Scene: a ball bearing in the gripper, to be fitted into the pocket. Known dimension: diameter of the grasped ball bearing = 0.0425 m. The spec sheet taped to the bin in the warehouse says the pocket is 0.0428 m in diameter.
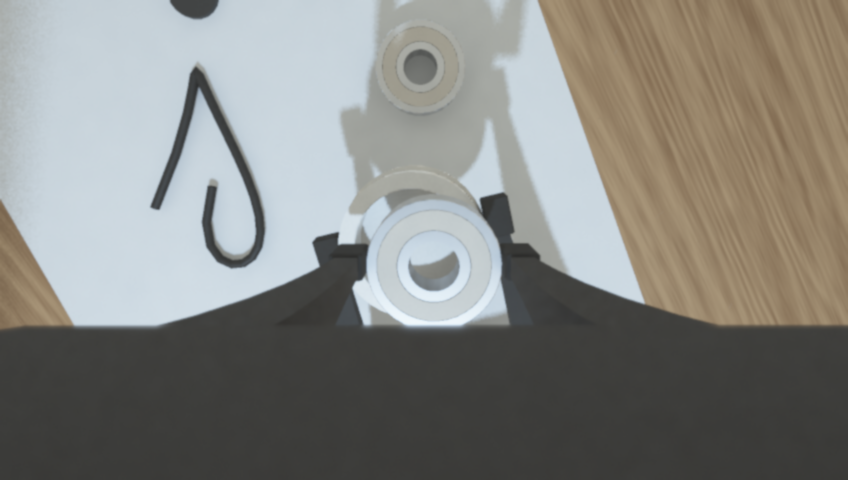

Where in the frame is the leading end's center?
[433, 256]
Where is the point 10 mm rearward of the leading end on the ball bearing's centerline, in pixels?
[433, 263]
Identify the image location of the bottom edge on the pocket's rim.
[412, 302]
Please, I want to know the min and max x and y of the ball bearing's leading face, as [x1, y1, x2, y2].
[371, 194, 496, 315]
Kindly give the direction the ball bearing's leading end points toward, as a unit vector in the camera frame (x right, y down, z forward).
[0.02, -0.20, 0.98]
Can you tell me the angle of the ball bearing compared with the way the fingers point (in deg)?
1°
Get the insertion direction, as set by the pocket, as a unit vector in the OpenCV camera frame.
[0.02, -0.19, 0.98]
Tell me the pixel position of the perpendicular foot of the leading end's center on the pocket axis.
[410, 255]
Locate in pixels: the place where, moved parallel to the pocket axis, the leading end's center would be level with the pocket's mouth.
[433, 248]
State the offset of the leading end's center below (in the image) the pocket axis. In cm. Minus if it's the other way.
0.04
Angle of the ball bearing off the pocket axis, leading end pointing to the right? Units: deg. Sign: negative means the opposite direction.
0
